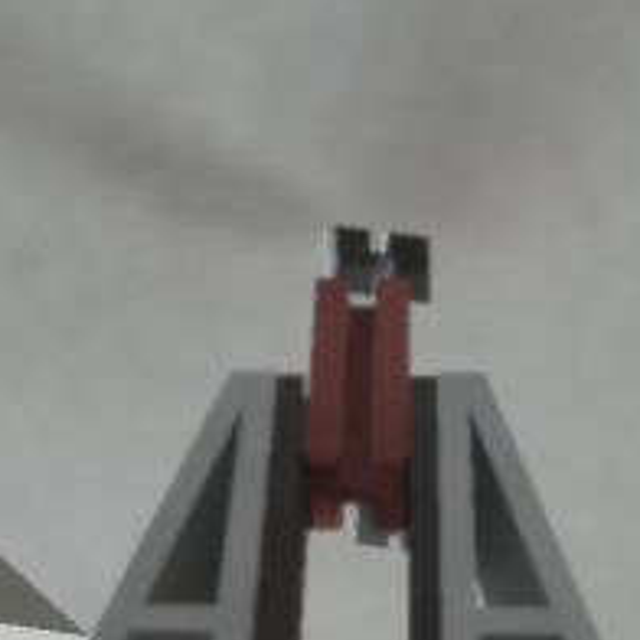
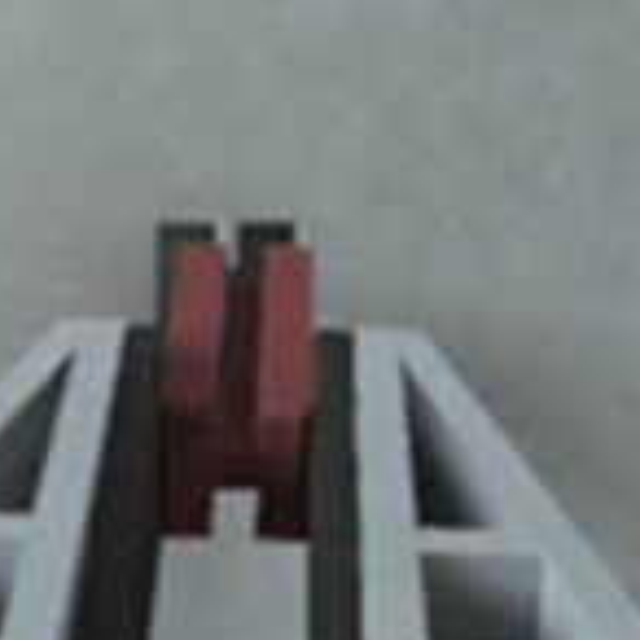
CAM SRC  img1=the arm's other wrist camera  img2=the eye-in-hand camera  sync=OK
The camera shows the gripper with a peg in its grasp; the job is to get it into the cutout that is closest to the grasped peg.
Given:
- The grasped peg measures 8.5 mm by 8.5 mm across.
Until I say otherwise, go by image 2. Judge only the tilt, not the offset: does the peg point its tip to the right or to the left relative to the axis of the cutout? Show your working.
Tip at [246, 303]
20 mm back along its center line: [237, 433]
If it were straight, that would be at [301, 335]
The difference has a component of 61.0 px to the left
At about 17.27 px/mm, that's 61.0 / 17.27 = 3.5 mm
Its tail end leans asin(3.5 / 20) = 10° that way, so its tip points to the right
Answer: right

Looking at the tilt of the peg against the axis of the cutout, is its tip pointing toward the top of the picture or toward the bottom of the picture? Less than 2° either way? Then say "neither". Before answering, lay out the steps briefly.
Tip at [246, 303]
20 mm back along its center line: [237, 433]
If it were straight, that would be at [301, 335]
The difference has a component of 99.8 px toward the bottom of the picture
At about 17.6 px/mm, that's 99.8 / 17.6 = 5.7 mm
Its tail end leans asin(5.7 / 20) = 17° that way, so its tip points toward the top of the picture
Answer: up

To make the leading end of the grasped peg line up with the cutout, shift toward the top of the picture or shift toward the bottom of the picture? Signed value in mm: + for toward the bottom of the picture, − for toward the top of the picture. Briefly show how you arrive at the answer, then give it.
Tip at [246, 303], cutout at [228, 295]
Gap along the axis ≈ 5.7 mm
Pushed straight in, it lands at [232, 295]
Its miss has a component of 0.4 px toward the bottom of the picture
Scale that way ≈ 15.1 px/mm
Offset = 0.4 / 15.1 = 0.0 mm
Answer: 0.0
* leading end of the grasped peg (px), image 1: [363, 312]
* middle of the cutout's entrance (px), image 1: [378, 265]
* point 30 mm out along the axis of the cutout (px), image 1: [311, 538]
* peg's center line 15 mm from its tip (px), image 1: [359, 416]
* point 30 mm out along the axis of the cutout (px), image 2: [310, 343]
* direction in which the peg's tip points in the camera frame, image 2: [0.05, -0.25, 0.97]
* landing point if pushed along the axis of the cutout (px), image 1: [375, 264]
